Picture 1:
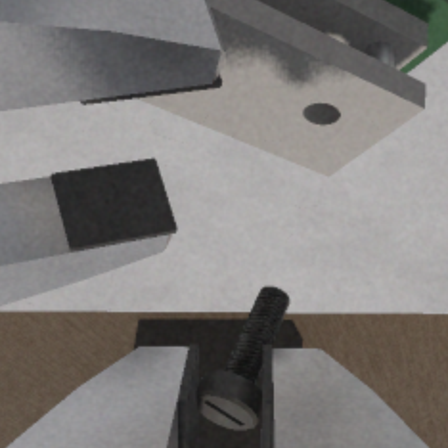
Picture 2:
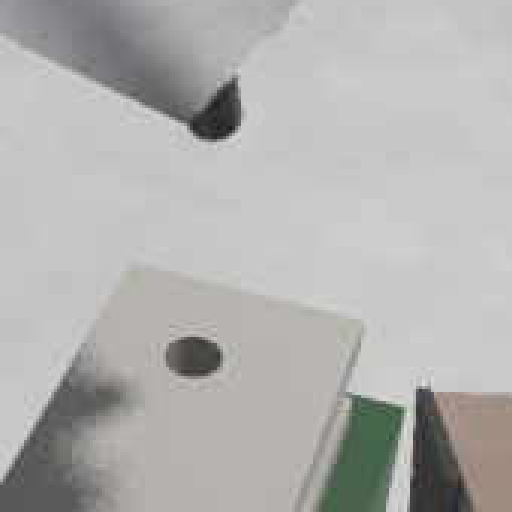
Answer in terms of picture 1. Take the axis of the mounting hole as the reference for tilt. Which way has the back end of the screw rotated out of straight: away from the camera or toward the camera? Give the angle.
Toward the camera, 12°

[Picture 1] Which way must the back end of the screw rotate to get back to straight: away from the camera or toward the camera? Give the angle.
Away from the camera, 12°

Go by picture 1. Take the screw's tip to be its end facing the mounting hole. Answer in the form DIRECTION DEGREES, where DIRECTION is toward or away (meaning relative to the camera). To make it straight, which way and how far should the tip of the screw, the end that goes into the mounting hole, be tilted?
toward 12

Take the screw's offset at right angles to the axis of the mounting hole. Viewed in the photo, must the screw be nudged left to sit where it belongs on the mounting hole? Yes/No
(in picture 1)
No

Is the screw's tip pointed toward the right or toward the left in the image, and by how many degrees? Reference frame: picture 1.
Toward the right, 14°

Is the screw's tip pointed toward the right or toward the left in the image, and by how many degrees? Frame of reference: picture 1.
Toward the right, 14°

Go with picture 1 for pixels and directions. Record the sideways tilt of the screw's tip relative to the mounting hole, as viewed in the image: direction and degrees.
Right, 14°
